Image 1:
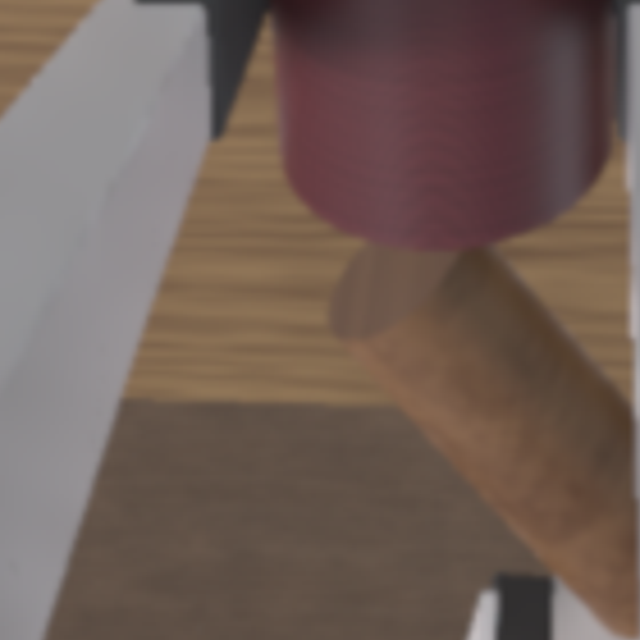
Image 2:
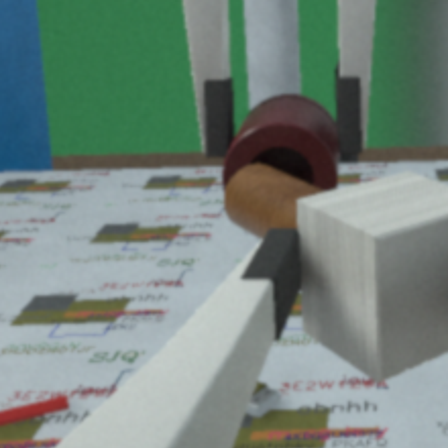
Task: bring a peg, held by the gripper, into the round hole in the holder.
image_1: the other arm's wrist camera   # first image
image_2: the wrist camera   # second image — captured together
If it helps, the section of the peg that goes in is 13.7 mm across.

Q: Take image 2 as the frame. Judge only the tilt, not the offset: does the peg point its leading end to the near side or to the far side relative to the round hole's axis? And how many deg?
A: 14° to the far side
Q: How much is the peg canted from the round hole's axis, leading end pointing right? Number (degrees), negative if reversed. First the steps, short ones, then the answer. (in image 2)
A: Leading end at (253, 196)
50 mm back along its center line: (399, 269)
If it were straight, that would be at (215, 308)
The difference has a component of 168.0 px right
At about 6.28 px/mm, that's 168.0 / 6.28 = 26.8 mm
Its tail end leans asin(26.8 / 50) = 32° that way, so its leading end points left
So: -32
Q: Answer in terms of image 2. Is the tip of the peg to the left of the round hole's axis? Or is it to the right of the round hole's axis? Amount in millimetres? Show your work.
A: Leading end at (253, 196), round hole at (280, 178)
Gap along the axis ≈ 12.3 mm
Pushed straight in, it lands at (260, 177)
Its miss has a component of 19.6 px left
Scale that way ≈ 4.51 px/mm
Offset = 19.6 / 4.51 = 4.3 mm
So: 4.3 mm left
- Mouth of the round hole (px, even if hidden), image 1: (447, 138)
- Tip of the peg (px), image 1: (396, 267)
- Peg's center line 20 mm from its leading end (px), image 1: (540, 429)
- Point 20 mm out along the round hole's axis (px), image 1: (454, 339)
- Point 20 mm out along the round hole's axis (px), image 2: (271, 210)
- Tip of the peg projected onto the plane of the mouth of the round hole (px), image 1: (390, 141)
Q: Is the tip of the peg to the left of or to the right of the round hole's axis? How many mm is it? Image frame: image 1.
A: 4.5 mm left
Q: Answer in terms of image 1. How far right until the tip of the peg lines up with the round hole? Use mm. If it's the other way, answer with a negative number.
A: 4.5
